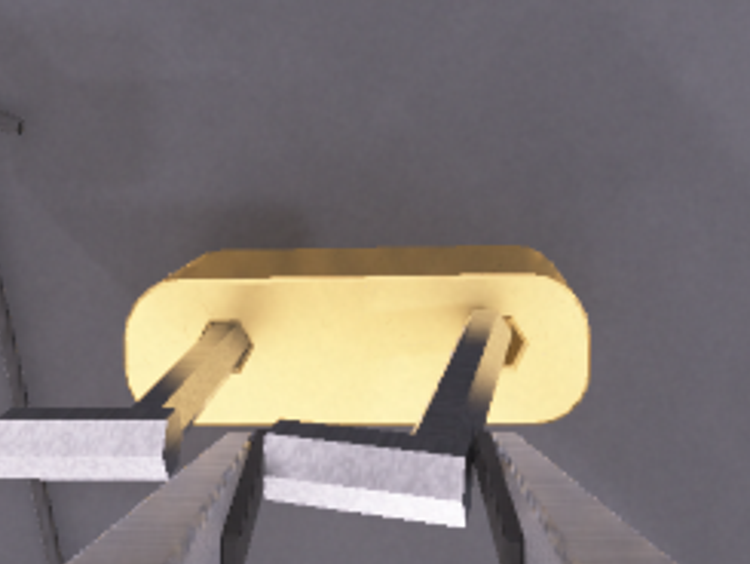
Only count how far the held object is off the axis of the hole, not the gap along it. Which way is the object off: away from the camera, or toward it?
toward

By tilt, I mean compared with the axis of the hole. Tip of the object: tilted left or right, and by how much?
Right by 10°

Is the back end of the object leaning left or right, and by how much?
Left, 10°

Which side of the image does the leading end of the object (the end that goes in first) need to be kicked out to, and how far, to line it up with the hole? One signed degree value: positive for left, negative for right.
10°

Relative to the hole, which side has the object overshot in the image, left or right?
Left
